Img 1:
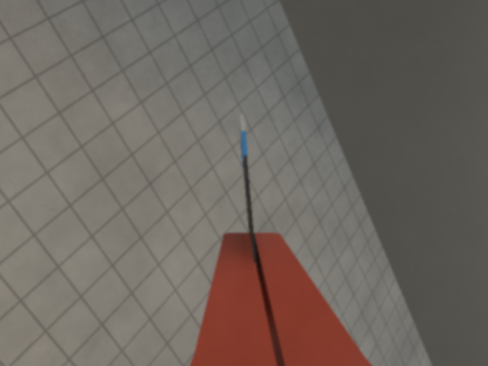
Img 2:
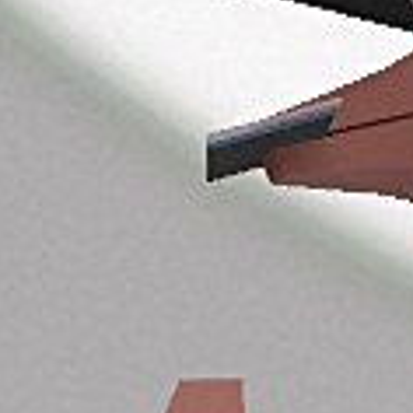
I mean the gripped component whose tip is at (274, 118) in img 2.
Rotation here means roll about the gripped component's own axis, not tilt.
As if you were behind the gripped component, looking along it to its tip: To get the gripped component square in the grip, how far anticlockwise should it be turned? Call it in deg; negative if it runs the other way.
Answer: -4.5

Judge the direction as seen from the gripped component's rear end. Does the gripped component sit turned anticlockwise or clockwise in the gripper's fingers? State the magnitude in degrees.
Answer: anticlockwise, 4.5 degrees

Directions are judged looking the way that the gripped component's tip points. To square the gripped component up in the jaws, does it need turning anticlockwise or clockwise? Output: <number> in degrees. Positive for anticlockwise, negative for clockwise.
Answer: -4.5

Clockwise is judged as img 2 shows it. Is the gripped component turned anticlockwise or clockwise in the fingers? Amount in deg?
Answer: clockwise, 4.5 degrees
